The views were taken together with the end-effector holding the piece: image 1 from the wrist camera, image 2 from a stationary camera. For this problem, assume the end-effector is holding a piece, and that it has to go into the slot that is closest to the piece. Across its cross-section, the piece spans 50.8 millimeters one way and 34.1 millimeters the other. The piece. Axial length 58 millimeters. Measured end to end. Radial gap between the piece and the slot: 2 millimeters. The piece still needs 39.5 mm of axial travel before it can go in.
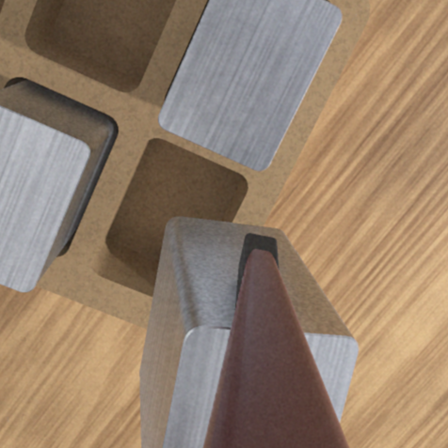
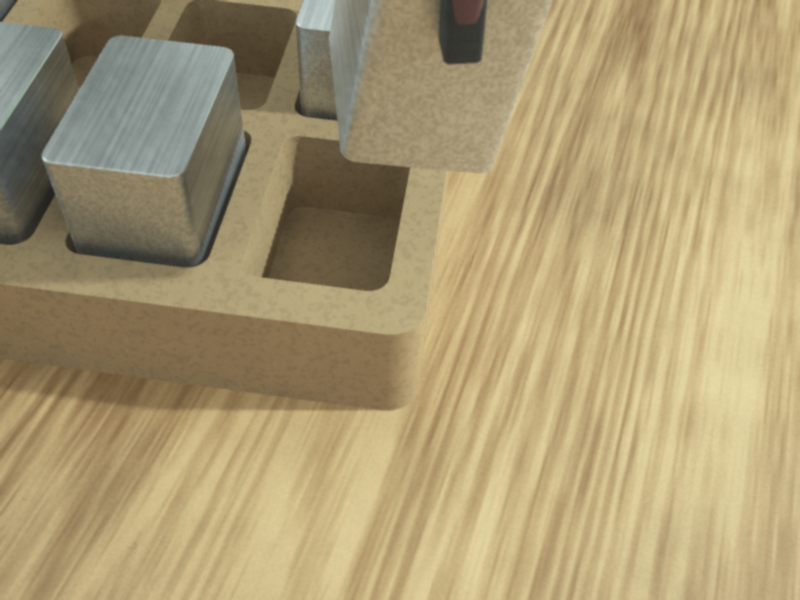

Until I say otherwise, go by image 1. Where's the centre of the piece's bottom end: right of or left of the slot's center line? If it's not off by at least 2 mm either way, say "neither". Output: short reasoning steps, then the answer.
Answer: Leading end at (212, 305), slot at (169, 226)
Gap along the axis ≈ 39.5 mm
Pushed straight in, it lands at (218, 248)
Its miss has a component of 52.6 px right
Scale that way ≈ 2.91 px/mm
Offset = 52.6 / 2.91 = 18.1 mm
Answer: right

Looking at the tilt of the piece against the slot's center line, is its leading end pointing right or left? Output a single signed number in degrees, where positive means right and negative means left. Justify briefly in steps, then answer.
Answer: Leading end at (212, 305)
20 mm back along its center line: (222, 342)
If it were straight, that would be at (208, 344)
The difference has a component of 13.5 px right
At about 3.95 px/mm, that's 13.5 / 3.95 = 3.4 mm
Its rear end leans asin(3.4 / 20) = 10° that way, so its leading end points left
Answer: -10

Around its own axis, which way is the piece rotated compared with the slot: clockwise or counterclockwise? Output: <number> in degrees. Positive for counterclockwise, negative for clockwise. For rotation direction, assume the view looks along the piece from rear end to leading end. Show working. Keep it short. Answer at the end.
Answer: Across its leading end, its midline runs from (152, 300) to (269, 310)
Matched to the slot, that would run from (156, 287) to (265, 322)
So it's rolled about 14° counterclockwise
Answer: 14

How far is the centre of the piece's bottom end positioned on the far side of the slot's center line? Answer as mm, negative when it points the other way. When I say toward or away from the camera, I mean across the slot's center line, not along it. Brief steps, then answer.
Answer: Image 1: leading end at (212, 305), slot at (169, 226)
Image 2: leading end at (406, 99), slot at (331, 207)
Let g be the gap along the axis, d the offset away from image 1's camera, and s the offset to the right in image 1
s ≈ 18.1 mm
In image 1 it looks 17.9 mm out along the axis: 0.39 g + 0.92 d - 0.1 s = 17.9
In image 2 it looks 24.9 mm out along the axis: 0.71 g - 0.71 d + 0.02 s = 24.9
Solving: g = 39.3 mm, d = 4.8 mm
Answer: 4.8

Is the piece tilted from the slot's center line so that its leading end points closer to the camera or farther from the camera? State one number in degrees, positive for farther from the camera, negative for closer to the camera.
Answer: 3

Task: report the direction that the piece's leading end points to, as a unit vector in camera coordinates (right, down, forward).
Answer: [-0.23, -0.25, 0.94]

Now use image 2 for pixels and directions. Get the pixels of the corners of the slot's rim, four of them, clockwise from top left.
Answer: (284, 134), (413, 149), (386, 293), (237, 274)

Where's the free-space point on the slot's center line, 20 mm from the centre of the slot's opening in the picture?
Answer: (329, 151)

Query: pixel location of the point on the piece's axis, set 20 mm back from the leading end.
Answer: (425, 23)

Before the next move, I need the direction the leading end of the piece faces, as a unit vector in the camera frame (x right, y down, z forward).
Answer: [-0.20, 0.67, 0.72]

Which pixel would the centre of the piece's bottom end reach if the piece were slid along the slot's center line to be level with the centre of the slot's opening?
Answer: (399, 217)

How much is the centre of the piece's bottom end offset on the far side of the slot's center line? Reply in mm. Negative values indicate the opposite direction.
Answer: -3.4
